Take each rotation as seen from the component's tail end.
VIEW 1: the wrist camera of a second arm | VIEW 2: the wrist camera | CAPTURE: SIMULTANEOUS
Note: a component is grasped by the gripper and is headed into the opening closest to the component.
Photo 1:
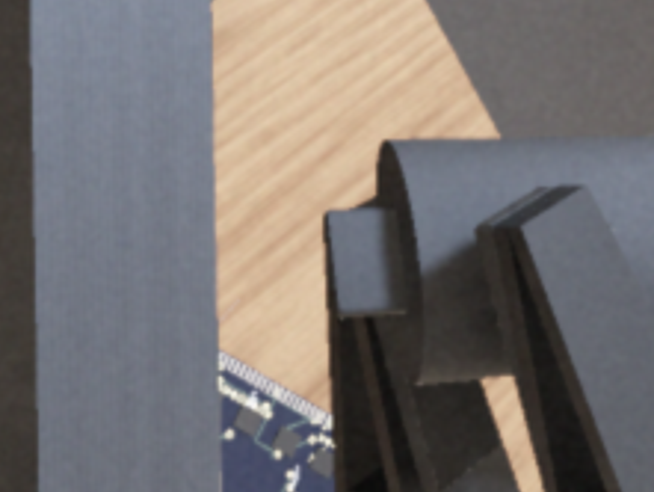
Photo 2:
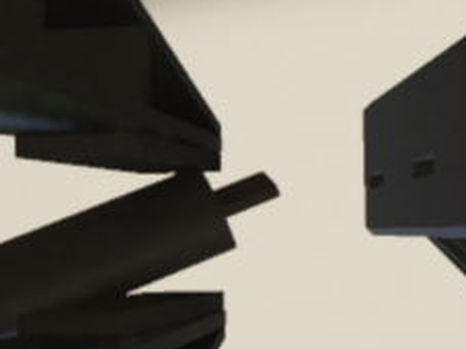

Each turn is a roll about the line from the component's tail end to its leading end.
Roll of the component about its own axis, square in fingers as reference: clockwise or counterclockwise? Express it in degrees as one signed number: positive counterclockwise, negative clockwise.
-14.7

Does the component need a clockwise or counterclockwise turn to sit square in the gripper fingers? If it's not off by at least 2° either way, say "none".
Counterclockwise
